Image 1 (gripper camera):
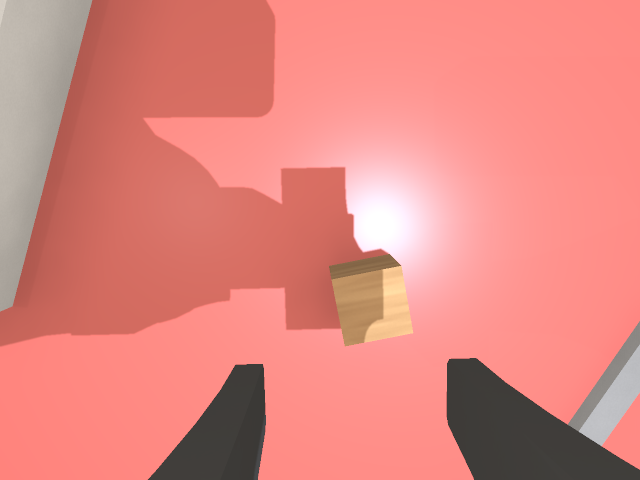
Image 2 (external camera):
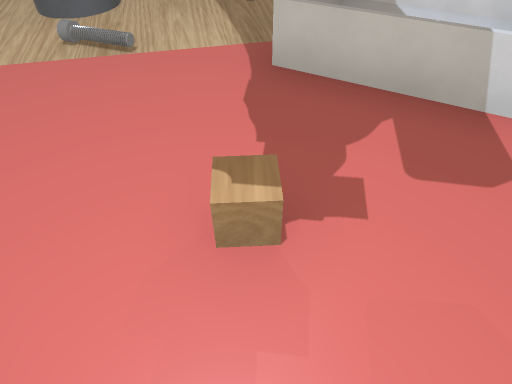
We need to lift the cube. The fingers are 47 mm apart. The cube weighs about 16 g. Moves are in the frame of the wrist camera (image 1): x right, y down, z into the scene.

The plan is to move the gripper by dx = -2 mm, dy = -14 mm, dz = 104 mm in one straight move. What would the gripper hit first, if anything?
The cube

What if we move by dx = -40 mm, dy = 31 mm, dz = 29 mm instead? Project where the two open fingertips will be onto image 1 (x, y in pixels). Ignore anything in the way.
(150, 460) and (297, 455)

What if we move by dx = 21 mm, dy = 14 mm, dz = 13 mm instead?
(343, 427) and (507, 422)

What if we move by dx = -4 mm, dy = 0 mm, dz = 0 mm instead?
(251, 394) and (433, 389)

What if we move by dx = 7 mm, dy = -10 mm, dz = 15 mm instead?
(294, 341) and (456, 337)

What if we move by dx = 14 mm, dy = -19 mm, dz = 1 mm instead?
(321, 320) and (501, 315)

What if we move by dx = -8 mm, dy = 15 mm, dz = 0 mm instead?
(234, 451) and (416, 445)

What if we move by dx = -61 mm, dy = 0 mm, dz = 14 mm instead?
(58, 378) and (222, 373)
